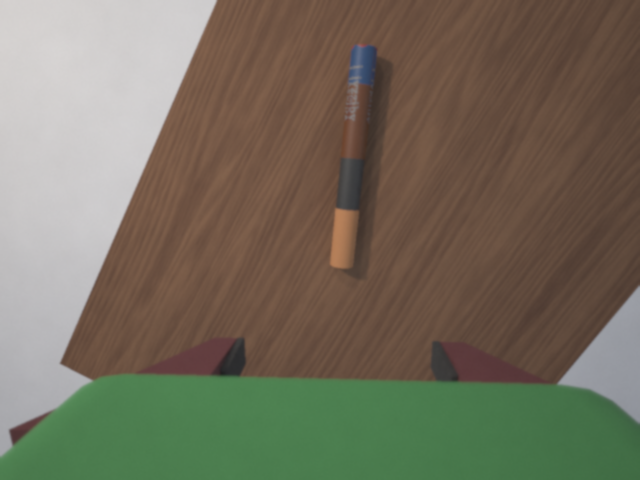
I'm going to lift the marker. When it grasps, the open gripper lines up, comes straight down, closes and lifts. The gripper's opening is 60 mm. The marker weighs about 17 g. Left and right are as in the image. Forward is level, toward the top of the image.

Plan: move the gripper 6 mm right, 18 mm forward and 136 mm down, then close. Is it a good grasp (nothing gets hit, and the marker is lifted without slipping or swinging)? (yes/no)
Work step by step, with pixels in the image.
Open fingertips: [302, 224] and [389, 225]
Their height above the table: 7 mm
Way in: clear.
The fingers overlap it by 10 mm from their tips.
Width at the pads: 16 mm
Once gripped, the pads press on it about 5° from head-on.
Weight: about 17 g
Center of mass: [352, 164], 41 mm horizontally from the middle of where it's gripped
The pads can hold that.
Answer: yes

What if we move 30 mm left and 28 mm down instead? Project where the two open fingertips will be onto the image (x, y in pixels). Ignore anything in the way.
[190, 312] and [336, 315]

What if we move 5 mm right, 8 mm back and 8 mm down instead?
[267, 360] and [439, 364]
